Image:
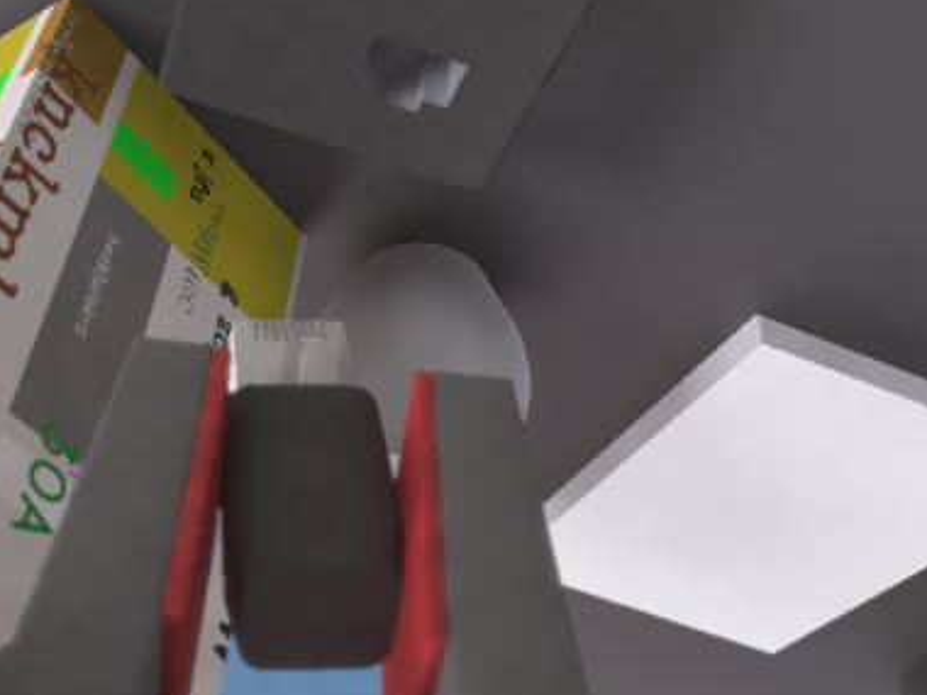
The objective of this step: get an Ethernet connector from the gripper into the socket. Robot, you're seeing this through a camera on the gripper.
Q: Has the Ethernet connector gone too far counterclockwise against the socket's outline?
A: Yes
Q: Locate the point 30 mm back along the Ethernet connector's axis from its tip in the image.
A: [311, 551]
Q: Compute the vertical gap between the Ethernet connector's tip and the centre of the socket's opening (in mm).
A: 40.3 mm
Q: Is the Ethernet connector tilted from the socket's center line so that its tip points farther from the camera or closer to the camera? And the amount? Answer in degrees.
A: Farther, 17°
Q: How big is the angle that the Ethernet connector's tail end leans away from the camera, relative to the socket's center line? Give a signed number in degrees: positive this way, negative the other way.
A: -17
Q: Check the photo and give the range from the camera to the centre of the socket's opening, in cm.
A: 14.9 cm
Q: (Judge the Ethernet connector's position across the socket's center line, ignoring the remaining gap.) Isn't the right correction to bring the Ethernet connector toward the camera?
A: Yes
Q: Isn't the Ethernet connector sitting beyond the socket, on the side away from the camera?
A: Yes
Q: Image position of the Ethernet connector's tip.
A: [285, 344]
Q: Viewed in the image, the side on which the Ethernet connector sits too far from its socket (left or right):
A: Left
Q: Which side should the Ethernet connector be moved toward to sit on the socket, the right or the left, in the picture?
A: right
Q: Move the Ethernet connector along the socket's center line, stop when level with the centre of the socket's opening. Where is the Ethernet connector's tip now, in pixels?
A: [332, 101]
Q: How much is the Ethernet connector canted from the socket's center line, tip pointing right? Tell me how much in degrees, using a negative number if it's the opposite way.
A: -11
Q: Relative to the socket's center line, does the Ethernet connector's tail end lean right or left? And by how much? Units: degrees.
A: Right, 11°
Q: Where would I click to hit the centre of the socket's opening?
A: [411, 72]
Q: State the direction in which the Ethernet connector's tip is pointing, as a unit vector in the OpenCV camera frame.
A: [-0.09, -0.51, 0.86]
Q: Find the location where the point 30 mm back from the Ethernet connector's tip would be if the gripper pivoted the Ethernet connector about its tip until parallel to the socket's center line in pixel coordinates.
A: [234, 608]
